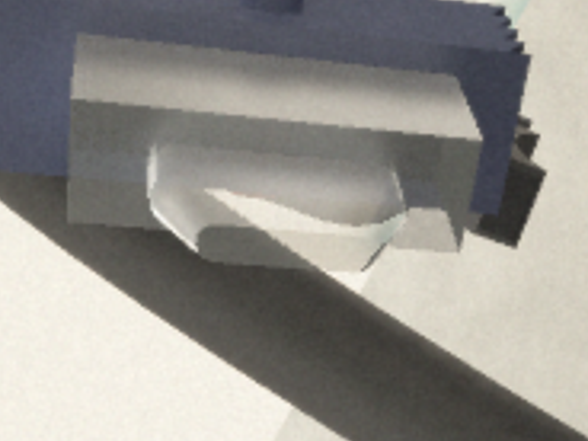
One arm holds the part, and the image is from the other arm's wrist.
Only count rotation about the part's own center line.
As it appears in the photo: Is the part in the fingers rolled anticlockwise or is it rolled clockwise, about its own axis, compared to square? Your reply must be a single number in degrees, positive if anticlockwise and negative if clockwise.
15
